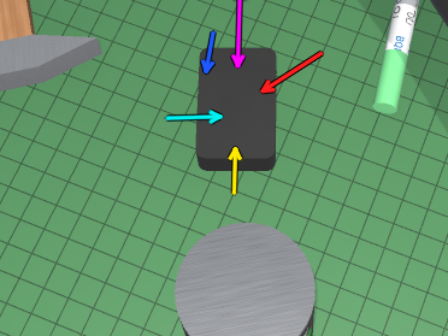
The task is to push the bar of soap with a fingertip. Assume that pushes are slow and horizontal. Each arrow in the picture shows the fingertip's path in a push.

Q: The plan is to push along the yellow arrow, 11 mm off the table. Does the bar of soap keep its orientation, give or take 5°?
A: Yes
